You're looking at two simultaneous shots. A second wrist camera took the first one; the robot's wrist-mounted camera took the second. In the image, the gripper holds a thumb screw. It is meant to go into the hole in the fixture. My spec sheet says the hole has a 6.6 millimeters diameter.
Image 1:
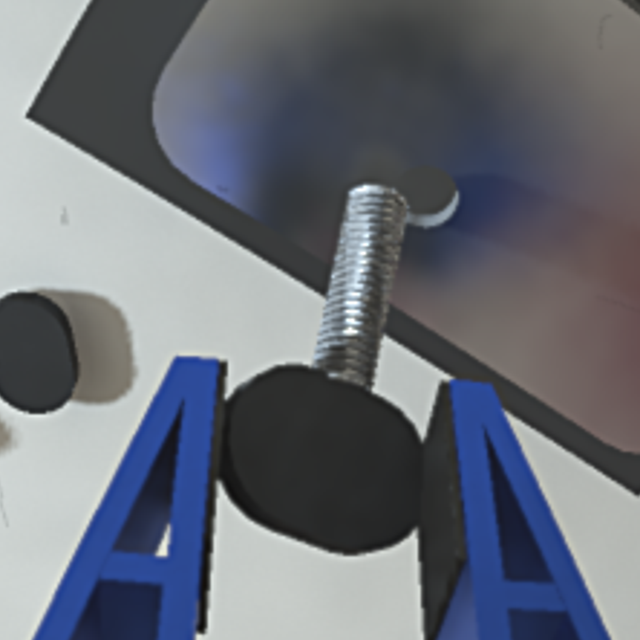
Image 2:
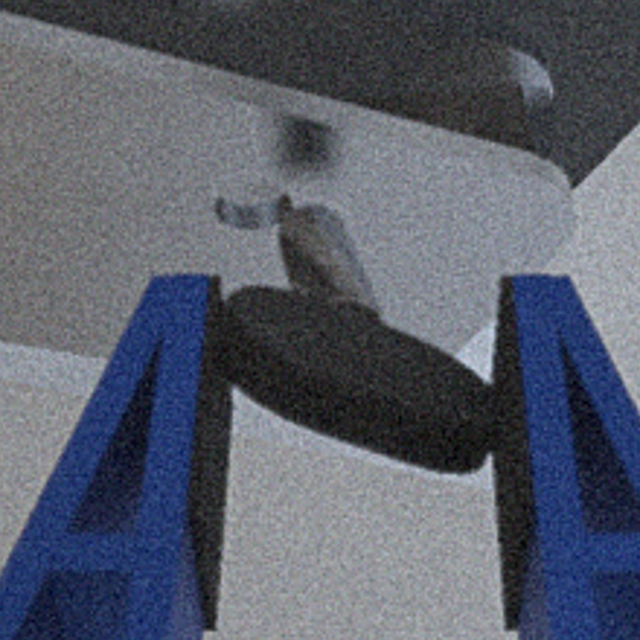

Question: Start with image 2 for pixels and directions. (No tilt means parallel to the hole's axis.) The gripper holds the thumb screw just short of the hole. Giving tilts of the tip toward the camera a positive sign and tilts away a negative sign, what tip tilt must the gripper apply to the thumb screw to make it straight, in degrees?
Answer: +34°

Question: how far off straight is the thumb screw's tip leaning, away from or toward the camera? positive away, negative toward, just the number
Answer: +34°

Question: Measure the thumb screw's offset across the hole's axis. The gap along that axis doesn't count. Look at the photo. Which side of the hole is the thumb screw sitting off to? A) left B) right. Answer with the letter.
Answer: B

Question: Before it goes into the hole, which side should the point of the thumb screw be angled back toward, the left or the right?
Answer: It should be angled back toward the right.
